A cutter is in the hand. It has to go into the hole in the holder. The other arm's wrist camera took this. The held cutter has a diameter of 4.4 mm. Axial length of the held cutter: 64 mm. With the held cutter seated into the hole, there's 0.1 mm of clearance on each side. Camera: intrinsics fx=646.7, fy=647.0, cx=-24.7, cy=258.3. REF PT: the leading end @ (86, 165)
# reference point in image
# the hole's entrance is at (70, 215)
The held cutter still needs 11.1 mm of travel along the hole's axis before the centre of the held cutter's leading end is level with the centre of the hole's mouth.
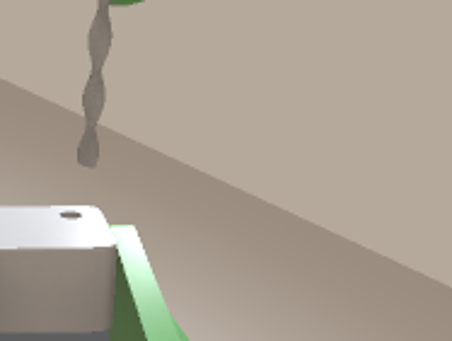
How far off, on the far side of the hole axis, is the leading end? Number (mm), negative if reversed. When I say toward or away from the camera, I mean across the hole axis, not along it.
-1
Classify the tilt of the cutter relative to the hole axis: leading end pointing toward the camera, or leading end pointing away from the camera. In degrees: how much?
5.3 degrees away
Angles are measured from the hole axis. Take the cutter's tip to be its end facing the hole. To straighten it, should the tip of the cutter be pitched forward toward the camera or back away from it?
The tip should be pitched forward toward the camera.
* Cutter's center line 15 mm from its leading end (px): (94, 91)
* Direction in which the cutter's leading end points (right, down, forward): [-0.02, 0.88, 0.47]
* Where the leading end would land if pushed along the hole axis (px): (84, 216)
